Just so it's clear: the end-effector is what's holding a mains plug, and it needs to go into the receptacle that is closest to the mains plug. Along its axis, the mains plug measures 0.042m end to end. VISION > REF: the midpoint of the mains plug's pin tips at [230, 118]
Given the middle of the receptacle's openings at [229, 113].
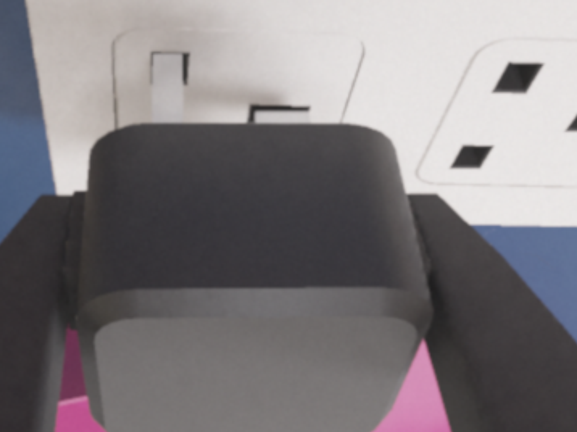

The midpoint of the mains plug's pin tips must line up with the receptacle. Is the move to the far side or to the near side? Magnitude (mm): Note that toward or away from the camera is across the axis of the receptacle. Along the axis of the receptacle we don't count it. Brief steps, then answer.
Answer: Leading end at [230, 118], receptacle at [229, 113]
Gap along the axis ≈ 2.7 mm
Pushed straight in, it lands at [230, 104]
Its miss has a component of 9.6 px to the near side
Scale that way ≈ 3.71 px/mm
Offset = 9.6 / 3.71 = 2.6 mm
Answer: Far side, 2.6 mm
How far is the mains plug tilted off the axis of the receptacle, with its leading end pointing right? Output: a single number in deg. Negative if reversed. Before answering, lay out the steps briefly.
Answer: Leading end at [230, 118]
30 mm back along its center line: [242, 297]
If it were straight, that would be at [237, 310]
The difference has a component of 5.8 px right
At about 7.81 px/mm, that's 5.8 / 7.81 = 0.7 mm
Its tail end leans asin(0.7 / 30) = 1° that way, so its leading end points left
Answer: -1
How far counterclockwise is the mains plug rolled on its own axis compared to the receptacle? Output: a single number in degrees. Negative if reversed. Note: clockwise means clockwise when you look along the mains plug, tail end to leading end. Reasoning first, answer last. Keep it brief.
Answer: Across its leading end, its midline runs from [154, 118] to [307, 118]
Matched to the receptacle, that would run from [154, 117] to [307, 119]
So it's rolled about 1° counterclockwise
Answer: 1
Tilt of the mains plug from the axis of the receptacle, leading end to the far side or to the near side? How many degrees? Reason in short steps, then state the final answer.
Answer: If it were straight, the mains plug would be seen about 56° from end-on
It's seen about 49° from end-on
Its tail end leans 56 - 49 = 7° to the near side, so its leading end points to the far side
Answer: Far side, 7°
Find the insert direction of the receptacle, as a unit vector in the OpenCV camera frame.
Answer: [0.00, -0.81, 0.58]
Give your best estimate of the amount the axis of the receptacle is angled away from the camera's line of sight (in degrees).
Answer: 56°
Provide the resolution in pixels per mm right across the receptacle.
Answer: 6.5
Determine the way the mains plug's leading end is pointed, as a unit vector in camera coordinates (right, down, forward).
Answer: [-0.02, -0.73, 0.68]
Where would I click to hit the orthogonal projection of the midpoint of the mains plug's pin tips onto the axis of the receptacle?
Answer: [230, 128]
